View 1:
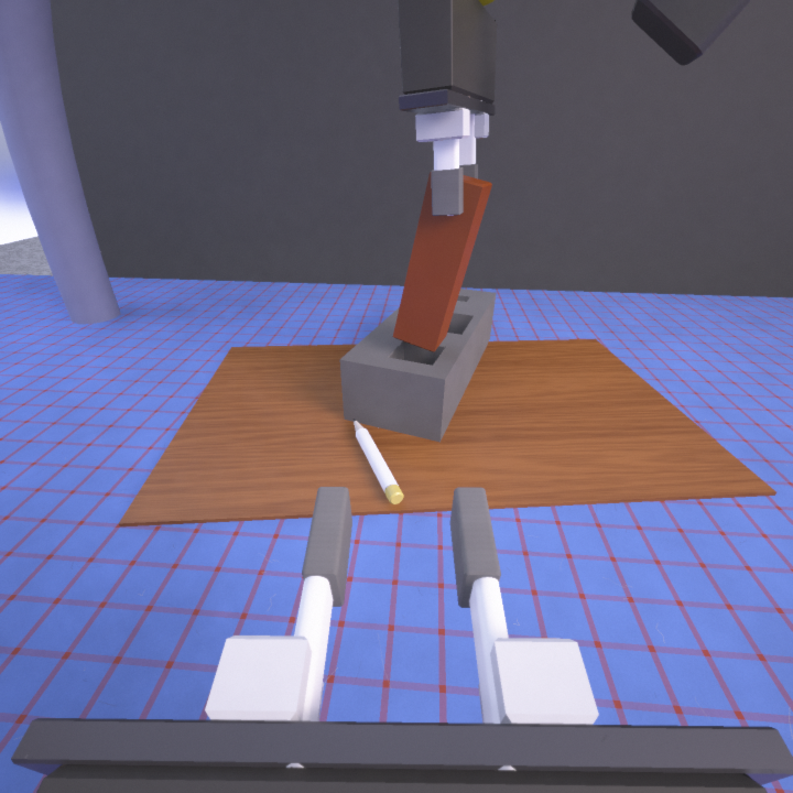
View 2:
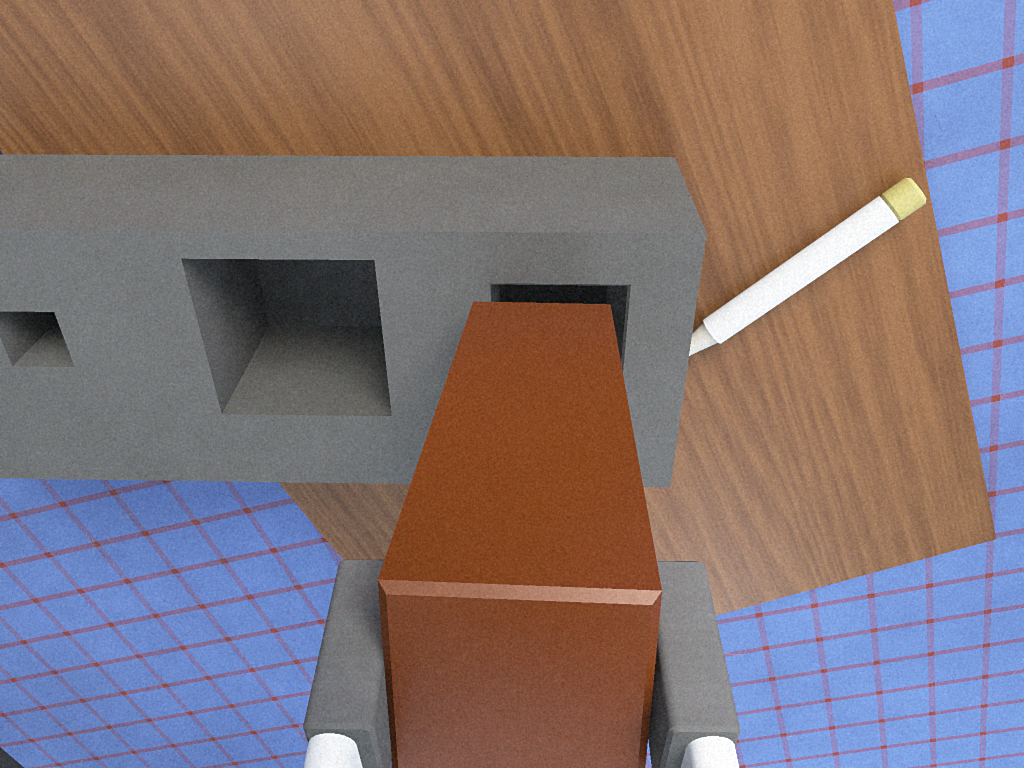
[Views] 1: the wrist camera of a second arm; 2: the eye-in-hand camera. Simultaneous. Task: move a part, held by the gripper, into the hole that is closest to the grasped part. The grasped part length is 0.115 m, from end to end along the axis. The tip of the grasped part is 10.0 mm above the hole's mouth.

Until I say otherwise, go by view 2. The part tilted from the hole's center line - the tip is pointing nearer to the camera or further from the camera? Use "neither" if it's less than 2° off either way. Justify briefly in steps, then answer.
If it were straight, the part would be seen about 33° from end-on
It's seen about 22° from end-on
Its back end leans 33 - 22 = 11° nearer to the camera, so its tip points further from the camera
=> further
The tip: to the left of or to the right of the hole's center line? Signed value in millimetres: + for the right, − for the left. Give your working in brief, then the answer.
Tip at [540, 364], hole at [557, 344]
Gap along the axis ≈ 10.0 mm
Pushed straight in, it lands at [540, 344]
Its miss has a component of 16.9 px to the left
Scale that way ≈ 3.75 px/mm
Offset = 16.9 / 3.75 = 4.5 mm
=> -4.5
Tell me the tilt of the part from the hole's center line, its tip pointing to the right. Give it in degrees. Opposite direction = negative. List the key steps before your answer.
Tip at [540, 364]
50 mm back along its center line: [533, 457]
If it were straight, that would be at [541, 498]
The difference has a component of 6.0 px to the left
At about 4.93 px/mm, that's 6.0 / 4.93 = 1.2 mm
Its back end leans asin(1.2 / 50) = 1° that way, so its tip points to the right
=> 1
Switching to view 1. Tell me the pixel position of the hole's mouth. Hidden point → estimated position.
[417, 351]
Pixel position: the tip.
[419, 337]
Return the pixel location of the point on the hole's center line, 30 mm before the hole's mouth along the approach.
[418, 315]
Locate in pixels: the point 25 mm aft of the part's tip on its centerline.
[427, 308]
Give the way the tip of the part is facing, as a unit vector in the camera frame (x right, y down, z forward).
[-0.21, 0.81, 0.55]
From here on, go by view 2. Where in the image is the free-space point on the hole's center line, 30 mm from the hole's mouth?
[559, 411]
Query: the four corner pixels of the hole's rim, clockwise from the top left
[490, 285], [627, 286], [618, 398], [492, 397]
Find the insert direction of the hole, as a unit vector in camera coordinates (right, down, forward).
[0.03, -0.57, 0.82]
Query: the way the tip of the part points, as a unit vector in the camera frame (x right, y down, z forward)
[0.06, -0.39, 0.92]
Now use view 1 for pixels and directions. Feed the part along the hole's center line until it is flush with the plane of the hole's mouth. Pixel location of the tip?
[419, 349]
